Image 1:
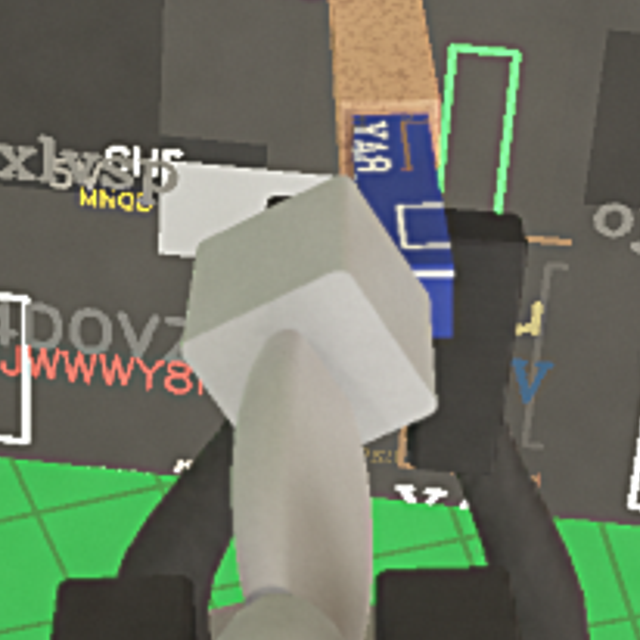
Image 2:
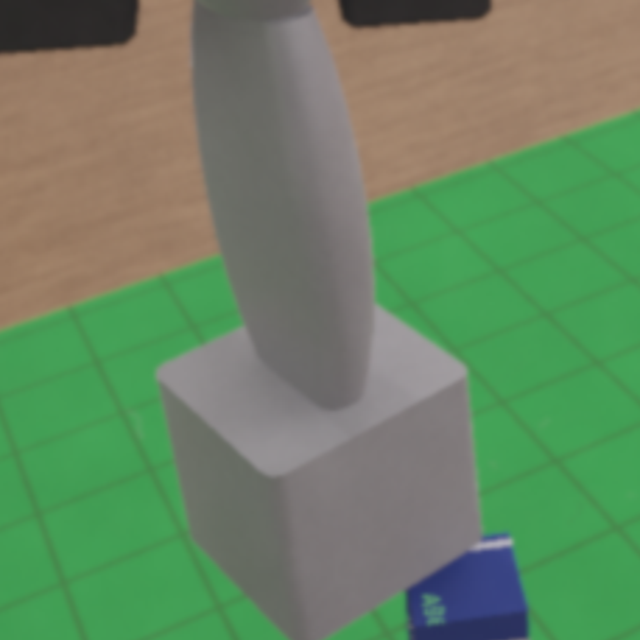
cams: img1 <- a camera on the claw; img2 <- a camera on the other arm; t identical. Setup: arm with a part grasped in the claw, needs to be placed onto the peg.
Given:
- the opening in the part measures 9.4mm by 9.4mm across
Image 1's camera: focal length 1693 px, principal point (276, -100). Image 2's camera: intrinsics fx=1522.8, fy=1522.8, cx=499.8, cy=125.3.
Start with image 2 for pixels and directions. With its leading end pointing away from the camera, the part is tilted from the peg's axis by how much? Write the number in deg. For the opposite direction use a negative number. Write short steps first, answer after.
If it were straight, the part would be seen about 49° from end-on
It's seen about 49° from end-on
Its rear end leans 49 - 49 = 0°
Answer: 0
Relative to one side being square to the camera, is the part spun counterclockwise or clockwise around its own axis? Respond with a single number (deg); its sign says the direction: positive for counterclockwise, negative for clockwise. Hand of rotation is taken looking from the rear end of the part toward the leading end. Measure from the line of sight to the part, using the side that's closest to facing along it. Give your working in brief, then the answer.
Across its leading end, its midline runs from (240, 592) to (423, 486)
Square to the camera, that would run from (224, 558) to (443, 517)
So it's rolled about 28° counterclockwise
Answer: 28
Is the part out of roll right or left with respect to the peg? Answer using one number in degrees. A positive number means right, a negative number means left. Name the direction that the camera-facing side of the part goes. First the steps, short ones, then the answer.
Across its leading end, its midline runs from (240, 592) to (423, 486)
Matched to the peg, that would run from (224, 556) to (443, 519)
So it's rolled about 30° right
Answer: 30
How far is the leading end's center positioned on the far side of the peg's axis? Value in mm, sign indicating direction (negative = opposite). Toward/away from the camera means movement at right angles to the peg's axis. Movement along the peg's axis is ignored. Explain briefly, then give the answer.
Image 2: leading end at (335, 537), peg at (463, 577)
Image 1: leading end at (313, 273), peg at (408, 301)
Let g be the gap along the axis, d the offset away from image 2's camera, and s the offset to the right in image 2
s ≈ -9.8 mm
In image 2 it looks 3.6 mm out along the axis: 0.73 g + 0.68 d + 0.04 s = 3.6
In image 1 it looks -3.7 mm out along the axis: 0.59 g - 0.8 d + 0.13 s = -3.7
Solving: g = 1.6 mm, d = 4.2 mm
Answer: 4.2
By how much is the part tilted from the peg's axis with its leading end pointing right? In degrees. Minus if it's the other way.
3
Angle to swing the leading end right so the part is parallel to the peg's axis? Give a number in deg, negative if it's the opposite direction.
-3
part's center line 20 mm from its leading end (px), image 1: (308, 406)
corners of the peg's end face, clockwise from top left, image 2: (401, 546), (508, 532), (528, 610), (414, 626)
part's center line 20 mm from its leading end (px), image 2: (303, 328)
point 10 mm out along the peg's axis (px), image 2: (458, 476)
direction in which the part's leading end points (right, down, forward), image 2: [0.07, 0.89, 0.45]
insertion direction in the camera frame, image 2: [0.02, 0.89, 0.45]
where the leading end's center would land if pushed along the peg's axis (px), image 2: (336, 552)
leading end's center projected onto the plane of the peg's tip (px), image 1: (313, 264)
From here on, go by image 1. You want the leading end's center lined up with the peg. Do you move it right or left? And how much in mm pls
9.2 mm right
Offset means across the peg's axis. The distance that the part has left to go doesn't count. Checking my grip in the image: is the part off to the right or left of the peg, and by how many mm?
Left, 9.2 mm
